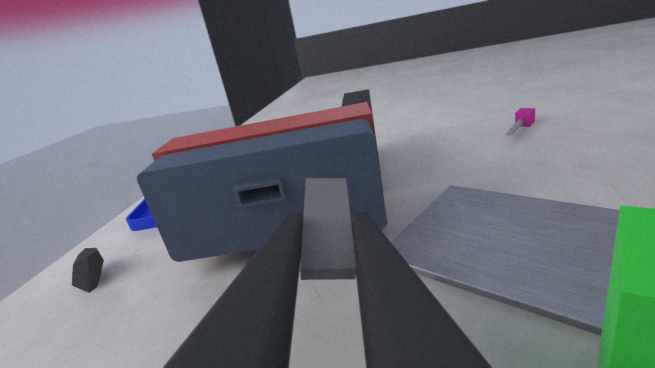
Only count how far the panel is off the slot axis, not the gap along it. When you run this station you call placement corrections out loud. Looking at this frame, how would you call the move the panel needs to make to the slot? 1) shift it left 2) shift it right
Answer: 1
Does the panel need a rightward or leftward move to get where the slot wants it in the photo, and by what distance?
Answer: Leftward, 33.0 mm
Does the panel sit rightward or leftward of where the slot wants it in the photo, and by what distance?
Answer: Rightward, 33.0 mm
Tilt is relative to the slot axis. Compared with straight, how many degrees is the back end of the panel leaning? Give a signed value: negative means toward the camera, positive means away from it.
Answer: +8°
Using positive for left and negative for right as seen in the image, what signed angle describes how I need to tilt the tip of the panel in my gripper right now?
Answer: -3°
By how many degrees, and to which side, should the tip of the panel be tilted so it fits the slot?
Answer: 3° to the right
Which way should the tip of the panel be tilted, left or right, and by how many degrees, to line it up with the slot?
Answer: Right, 3 degrees
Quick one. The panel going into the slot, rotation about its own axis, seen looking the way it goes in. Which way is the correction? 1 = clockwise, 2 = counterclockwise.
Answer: 2
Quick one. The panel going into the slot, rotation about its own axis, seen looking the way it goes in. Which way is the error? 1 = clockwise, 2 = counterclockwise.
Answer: 1
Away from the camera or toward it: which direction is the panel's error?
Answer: Toward the camera.
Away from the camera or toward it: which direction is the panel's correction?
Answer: Away from the camera.
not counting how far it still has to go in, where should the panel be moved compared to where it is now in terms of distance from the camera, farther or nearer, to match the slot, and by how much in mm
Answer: farther, 18.4 mm
